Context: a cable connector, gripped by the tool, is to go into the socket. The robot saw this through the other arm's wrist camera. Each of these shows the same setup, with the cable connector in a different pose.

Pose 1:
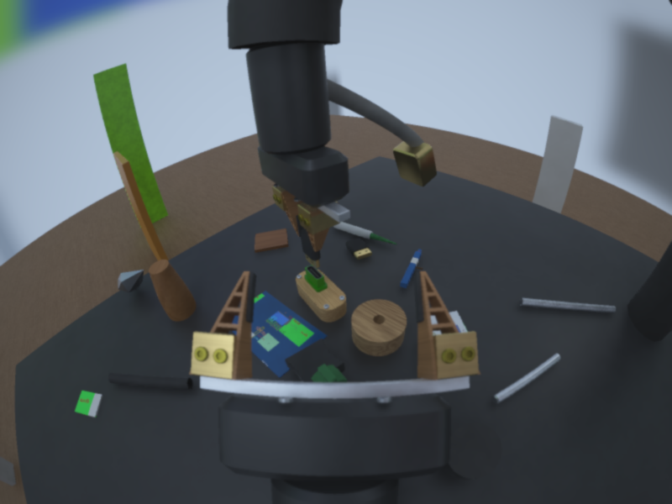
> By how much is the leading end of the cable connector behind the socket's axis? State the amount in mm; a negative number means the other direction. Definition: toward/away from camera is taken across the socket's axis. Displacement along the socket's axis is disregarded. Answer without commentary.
0.0
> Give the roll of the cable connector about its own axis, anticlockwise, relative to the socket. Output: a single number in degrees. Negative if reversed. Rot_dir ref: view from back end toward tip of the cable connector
0
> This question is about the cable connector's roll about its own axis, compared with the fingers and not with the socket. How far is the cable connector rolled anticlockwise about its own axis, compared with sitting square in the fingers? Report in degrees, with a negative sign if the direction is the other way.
0
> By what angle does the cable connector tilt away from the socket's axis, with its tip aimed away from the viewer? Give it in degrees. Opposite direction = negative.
0
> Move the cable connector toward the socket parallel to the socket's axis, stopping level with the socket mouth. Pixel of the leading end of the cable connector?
(314, 272)

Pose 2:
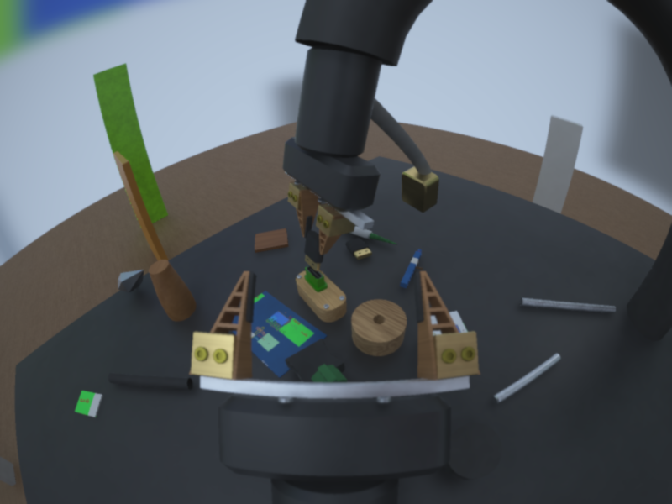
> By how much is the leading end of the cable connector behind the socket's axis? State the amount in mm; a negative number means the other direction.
1.5
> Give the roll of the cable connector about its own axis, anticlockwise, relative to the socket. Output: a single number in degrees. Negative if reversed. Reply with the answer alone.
4
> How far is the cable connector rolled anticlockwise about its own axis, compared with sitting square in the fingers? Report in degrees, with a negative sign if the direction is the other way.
3
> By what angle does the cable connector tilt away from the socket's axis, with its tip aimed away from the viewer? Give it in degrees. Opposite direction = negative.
-1
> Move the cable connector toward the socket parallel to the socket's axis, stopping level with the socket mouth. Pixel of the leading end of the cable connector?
(313, 271)

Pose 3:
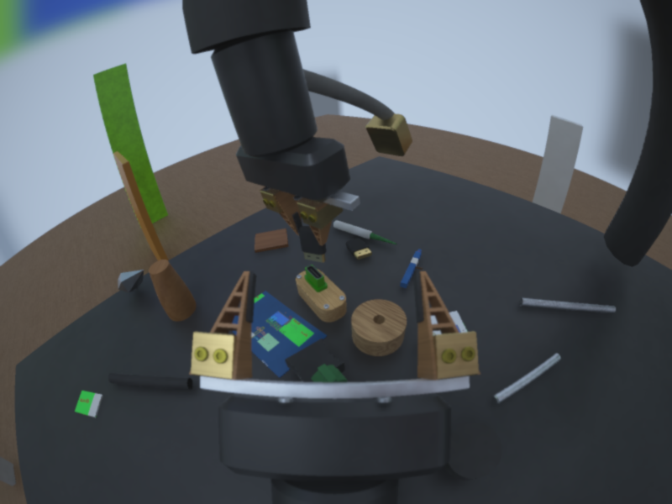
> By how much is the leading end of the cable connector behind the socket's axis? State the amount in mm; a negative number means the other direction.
-5.0
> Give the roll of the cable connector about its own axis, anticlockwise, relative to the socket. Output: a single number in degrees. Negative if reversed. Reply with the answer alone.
35
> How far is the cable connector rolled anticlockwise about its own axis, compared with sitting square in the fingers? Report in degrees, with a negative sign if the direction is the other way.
21
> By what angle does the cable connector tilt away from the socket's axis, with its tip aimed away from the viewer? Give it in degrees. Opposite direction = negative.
0
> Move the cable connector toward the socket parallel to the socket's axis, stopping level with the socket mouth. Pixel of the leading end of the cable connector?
(317, 275)

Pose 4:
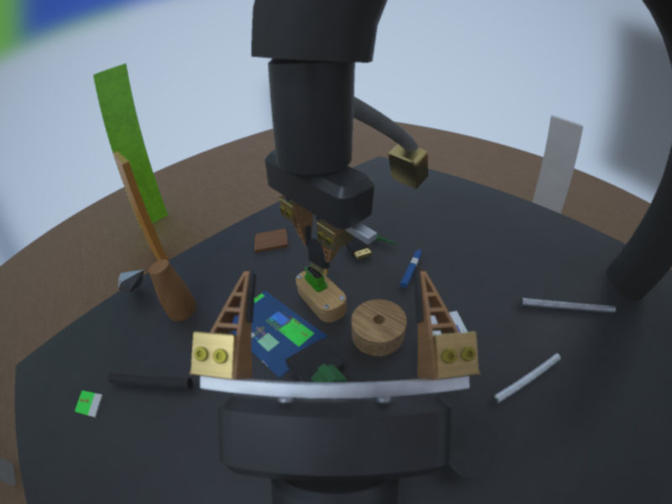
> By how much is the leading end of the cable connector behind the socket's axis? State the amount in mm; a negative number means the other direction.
0.1
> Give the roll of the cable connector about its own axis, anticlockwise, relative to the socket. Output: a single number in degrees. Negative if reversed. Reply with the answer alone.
16
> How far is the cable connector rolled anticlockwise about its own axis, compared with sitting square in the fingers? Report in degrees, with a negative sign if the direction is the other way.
6
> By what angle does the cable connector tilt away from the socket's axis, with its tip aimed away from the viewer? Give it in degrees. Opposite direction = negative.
7
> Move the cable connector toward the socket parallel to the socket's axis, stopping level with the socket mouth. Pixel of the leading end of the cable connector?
(319, 271)

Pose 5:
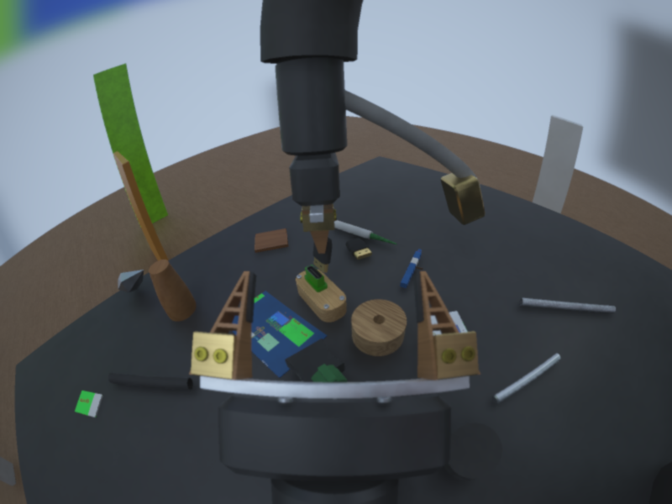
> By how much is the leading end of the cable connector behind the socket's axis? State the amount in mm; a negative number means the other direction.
2.7
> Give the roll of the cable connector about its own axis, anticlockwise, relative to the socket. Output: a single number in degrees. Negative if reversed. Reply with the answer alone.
0
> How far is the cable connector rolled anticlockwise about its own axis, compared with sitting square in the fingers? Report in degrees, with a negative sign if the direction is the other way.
32
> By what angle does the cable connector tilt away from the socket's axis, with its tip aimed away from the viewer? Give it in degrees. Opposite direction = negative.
-9
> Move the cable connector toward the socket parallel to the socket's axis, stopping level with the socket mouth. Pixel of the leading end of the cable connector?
(320, 269)

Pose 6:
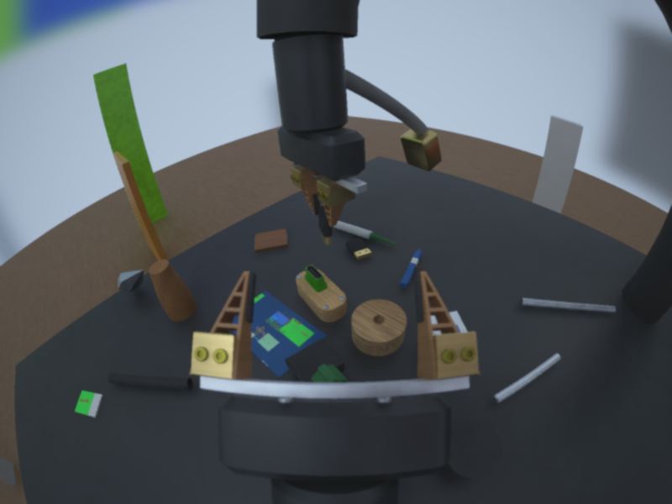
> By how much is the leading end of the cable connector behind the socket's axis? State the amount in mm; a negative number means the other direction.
24.2
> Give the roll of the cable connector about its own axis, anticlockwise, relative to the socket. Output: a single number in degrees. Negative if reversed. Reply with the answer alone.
-18
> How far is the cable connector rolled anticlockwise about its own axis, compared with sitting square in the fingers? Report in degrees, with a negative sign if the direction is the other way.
-18
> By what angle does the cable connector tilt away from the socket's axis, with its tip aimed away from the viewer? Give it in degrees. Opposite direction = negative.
5
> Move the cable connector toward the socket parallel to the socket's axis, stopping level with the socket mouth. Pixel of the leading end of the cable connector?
(327, 254)

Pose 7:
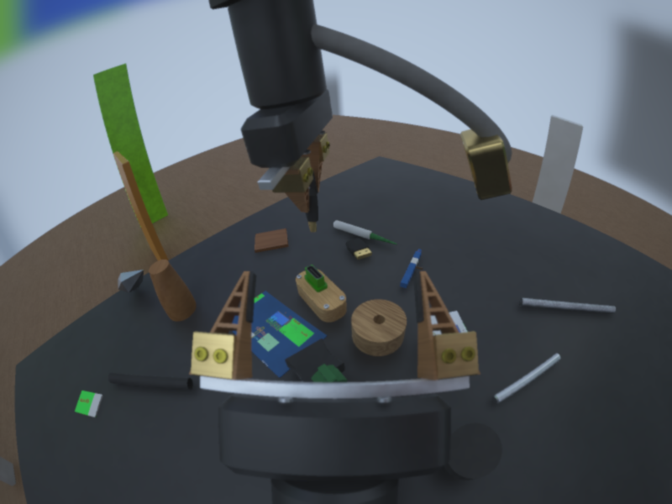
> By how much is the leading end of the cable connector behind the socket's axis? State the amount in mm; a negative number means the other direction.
1.9
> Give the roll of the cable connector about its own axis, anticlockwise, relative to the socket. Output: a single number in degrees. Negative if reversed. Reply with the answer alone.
-22
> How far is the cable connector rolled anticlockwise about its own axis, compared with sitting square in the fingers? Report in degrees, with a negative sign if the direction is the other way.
26
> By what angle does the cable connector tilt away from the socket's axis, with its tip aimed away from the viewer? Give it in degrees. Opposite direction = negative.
-7
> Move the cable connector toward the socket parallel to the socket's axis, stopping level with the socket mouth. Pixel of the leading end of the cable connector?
(318, 270)

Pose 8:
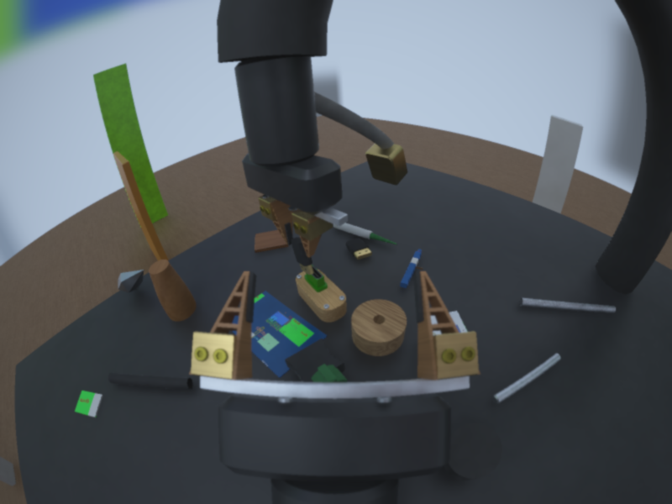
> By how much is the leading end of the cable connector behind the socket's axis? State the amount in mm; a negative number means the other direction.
-2.8
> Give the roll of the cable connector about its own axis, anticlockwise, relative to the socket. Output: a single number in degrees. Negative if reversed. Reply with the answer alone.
-1
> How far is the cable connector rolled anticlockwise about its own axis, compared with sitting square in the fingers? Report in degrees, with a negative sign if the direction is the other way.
-13
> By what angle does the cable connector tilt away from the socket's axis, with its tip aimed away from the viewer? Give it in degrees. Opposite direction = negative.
-16
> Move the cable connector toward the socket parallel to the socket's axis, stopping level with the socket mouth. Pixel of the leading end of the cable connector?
(308, 275)
